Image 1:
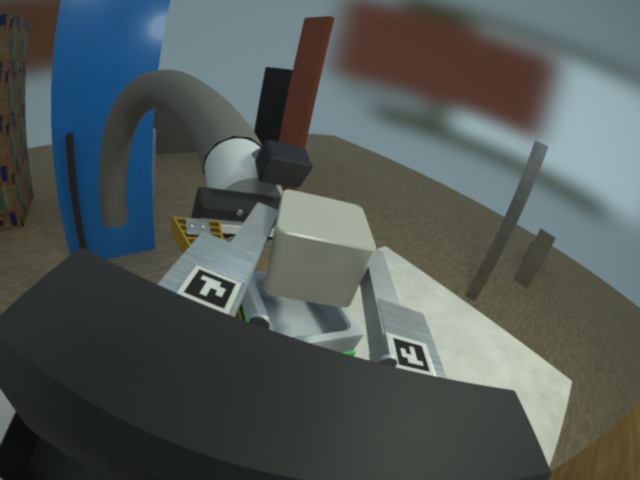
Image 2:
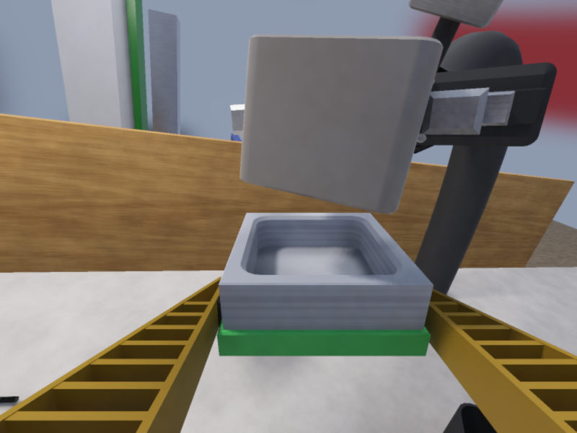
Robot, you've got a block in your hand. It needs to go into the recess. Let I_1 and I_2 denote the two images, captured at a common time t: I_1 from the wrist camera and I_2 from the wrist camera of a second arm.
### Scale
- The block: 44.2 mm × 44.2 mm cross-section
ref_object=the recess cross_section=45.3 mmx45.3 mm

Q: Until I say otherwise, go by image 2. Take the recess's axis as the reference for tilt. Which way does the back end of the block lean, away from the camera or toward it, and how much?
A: Away from the camera, 2 degrees.

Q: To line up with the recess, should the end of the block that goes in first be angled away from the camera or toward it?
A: away

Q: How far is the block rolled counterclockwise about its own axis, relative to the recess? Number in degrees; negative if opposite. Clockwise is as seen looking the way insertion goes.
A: -24

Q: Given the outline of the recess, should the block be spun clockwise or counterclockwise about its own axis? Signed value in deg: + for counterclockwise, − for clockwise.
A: 24

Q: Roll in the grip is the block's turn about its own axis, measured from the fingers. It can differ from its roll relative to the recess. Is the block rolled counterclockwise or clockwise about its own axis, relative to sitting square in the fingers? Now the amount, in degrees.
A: 6° counterclockwise

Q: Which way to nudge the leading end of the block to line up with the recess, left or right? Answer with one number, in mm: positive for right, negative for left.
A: -3.5

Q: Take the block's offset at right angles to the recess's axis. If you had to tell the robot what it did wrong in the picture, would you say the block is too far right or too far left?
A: I'd say it's too far right.

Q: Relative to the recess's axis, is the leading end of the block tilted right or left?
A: Left

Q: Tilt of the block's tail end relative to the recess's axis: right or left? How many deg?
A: 7° right
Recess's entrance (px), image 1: (302, 302)
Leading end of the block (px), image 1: (307, 273)
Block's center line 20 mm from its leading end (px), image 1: (317, 243)
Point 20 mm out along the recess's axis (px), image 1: (314, 276)
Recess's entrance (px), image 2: (314, 238)
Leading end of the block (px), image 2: (328, 184)
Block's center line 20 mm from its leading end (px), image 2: (339, 119)
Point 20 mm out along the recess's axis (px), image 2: (317, 183)
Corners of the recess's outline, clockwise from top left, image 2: (257, 216), (361, 216), (403, 272), (242, 272)
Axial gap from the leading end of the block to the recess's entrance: 20.2 mm
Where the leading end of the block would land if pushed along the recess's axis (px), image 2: (324, 240)
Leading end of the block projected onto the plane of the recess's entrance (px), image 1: (295, 301)

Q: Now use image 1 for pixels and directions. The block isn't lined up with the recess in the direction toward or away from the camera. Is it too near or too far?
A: Too near

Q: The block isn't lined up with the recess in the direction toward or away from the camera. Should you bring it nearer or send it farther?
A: Farther

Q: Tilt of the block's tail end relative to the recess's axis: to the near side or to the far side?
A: Near side
